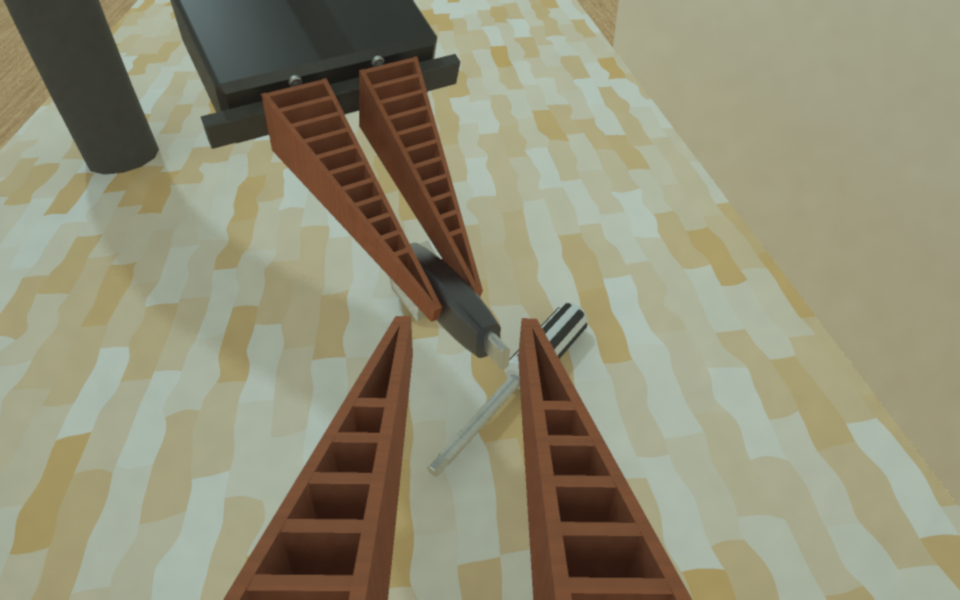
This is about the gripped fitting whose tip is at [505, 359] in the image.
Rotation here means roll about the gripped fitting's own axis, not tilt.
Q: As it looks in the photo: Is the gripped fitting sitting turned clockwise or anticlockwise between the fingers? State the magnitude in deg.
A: 7° clockwise
